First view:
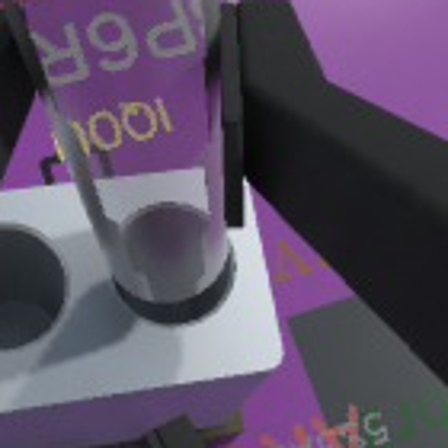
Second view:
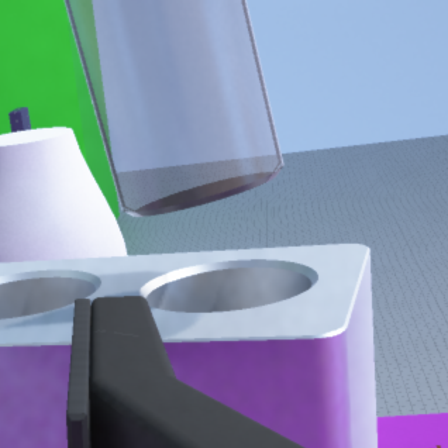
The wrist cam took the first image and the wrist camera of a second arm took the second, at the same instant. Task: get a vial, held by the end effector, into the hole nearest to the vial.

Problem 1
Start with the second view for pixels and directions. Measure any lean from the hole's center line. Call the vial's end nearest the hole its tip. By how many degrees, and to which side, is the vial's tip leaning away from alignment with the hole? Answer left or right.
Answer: 9 degrees, right
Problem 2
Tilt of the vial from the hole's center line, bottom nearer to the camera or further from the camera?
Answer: Nearer
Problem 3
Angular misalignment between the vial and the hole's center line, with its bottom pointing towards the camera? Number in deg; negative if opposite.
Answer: 4
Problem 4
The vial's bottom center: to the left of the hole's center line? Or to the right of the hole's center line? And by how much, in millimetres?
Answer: 2.1 mm left
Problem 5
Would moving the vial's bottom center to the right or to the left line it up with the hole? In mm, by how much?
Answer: 2.1 mm right
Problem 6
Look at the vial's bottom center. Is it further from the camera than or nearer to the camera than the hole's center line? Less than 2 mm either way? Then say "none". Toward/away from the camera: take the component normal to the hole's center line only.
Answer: none
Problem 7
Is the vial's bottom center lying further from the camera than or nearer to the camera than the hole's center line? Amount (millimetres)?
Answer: 0.8 mm further
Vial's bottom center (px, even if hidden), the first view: [166, 242]
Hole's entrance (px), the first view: [171, 263]
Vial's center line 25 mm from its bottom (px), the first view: [155, 194]
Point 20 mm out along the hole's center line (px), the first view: [182, 230]
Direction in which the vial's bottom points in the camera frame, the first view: [0.04, 0.44, 0.90]
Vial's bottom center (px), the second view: [203, 194]
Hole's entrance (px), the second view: [227, 284]
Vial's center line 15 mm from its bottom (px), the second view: [176, 86]
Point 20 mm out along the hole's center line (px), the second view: [214, 143]
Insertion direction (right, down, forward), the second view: [0.14, 0.92, 0.36]
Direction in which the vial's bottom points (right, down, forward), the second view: [0.28, 0.92, 0.28]
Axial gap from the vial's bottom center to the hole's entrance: 13.1 mm
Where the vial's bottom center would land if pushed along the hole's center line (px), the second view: [212, 284]
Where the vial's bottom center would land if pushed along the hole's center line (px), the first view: [160, 263]
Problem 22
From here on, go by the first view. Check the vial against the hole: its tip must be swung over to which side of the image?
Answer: Left
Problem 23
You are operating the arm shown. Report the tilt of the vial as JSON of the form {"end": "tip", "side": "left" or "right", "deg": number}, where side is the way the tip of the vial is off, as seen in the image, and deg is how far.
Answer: {"end": "tip", "side": "right", "deg": 9}
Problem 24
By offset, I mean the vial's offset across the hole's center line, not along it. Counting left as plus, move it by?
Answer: -2.1 mm
